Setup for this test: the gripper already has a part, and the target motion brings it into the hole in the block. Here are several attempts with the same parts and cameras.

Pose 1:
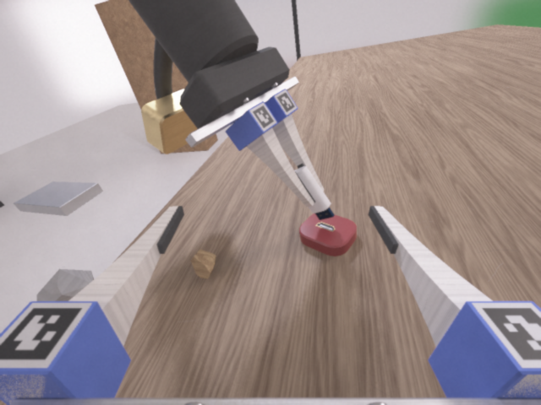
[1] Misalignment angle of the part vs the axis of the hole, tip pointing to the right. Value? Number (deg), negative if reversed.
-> 28.3

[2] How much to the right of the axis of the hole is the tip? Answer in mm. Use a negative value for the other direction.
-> 2

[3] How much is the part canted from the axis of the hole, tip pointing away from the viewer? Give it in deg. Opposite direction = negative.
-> -13.1
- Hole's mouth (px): (325, 226)
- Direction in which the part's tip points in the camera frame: [0.58, 0.79, 0.22]

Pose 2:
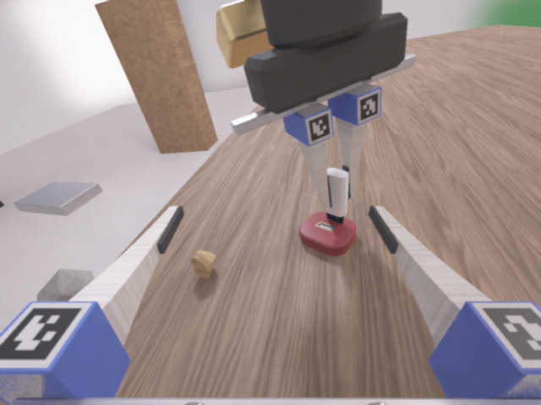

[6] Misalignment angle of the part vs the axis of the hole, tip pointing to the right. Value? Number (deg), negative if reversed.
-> -1.8

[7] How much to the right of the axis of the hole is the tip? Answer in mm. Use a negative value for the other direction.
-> 8

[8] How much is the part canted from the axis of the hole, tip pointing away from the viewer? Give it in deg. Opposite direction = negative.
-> 1.3
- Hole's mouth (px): (325, 226)
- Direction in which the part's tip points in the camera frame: [0.14, 0.80, 0.59]

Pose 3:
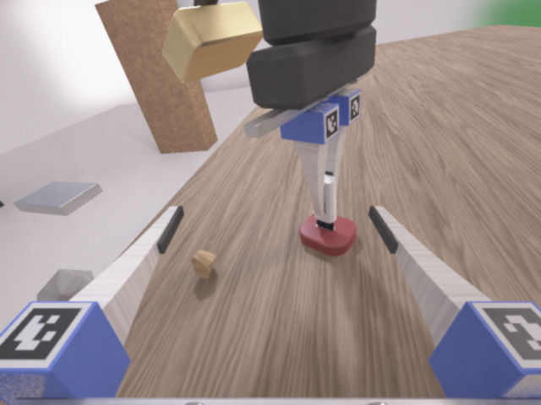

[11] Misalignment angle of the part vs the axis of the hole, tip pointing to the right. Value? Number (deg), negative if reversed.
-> 0.0

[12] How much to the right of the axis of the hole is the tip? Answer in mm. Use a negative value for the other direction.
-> 0

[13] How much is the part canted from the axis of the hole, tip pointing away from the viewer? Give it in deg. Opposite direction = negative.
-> 0.0
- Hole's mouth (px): (325, 226)
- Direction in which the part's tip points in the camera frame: [0.17, 0.81, 0.56]

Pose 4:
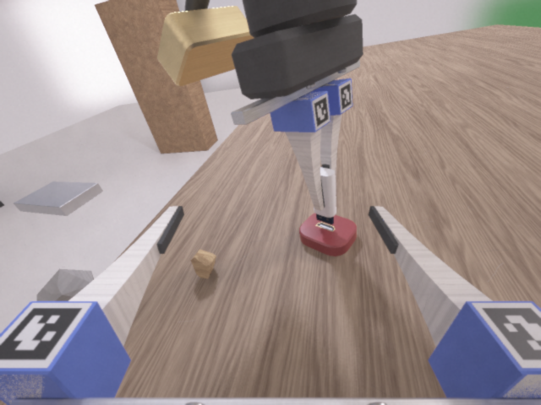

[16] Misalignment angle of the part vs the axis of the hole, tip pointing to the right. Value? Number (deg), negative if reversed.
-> 0.7

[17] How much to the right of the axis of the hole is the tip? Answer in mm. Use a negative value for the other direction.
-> 0

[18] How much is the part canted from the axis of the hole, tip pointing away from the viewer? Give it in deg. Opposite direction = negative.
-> -0.3
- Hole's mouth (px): (325, 226)
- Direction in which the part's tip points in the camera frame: [0.18, 0.81, 0.56]

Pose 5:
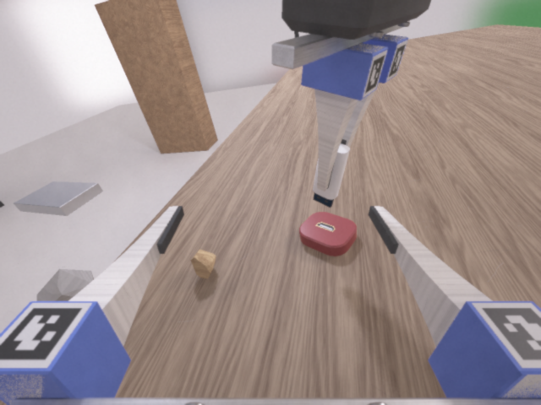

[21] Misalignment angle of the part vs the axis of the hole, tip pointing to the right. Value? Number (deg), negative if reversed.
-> -11.3

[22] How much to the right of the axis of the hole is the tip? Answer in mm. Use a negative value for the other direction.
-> -1

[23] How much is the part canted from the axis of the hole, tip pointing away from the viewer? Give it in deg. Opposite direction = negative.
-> 6.3
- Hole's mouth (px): (325, 226)
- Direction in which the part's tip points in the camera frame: [-0.02, 0.74, 0.68]

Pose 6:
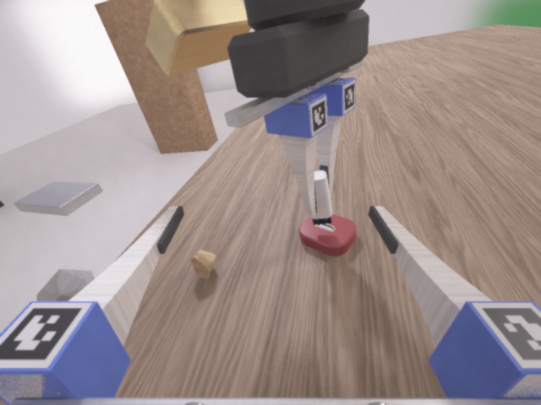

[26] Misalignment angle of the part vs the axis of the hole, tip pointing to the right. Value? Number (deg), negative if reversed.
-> 5.1

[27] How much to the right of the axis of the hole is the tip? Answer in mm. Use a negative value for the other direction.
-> -2

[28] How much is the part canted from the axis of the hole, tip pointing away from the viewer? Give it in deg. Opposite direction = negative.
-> 5.4
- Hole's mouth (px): (325, 226)
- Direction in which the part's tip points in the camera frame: [0.26, 0.74, 0.62]

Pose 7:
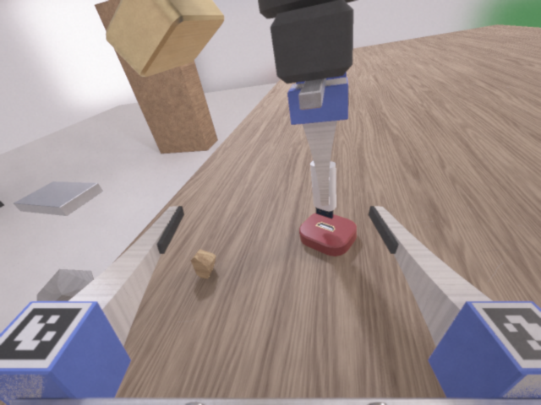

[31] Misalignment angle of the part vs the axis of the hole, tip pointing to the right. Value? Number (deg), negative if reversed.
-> -0.3

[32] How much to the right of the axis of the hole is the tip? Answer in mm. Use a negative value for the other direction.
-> 0

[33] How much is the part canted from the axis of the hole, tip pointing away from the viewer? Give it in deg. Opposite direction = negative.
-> 0.1
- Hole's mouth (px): (325, 226)
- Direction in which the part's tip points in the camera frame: [0.16, 0.81, 0.57]

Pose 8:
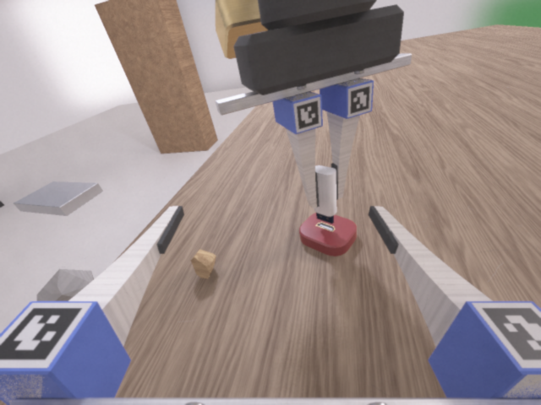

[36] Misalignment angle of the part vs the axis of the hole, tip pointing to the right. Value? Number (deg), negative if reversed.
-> 0.0

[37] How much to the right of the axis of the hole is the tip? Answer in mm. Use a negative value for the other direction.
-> 0

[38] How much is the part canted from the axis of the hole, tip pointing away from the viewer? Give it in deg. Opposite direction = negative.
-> -0.1
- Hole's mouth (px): (325, 226)
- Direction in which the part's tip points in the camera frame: [0.16, 0.81, 0.56]
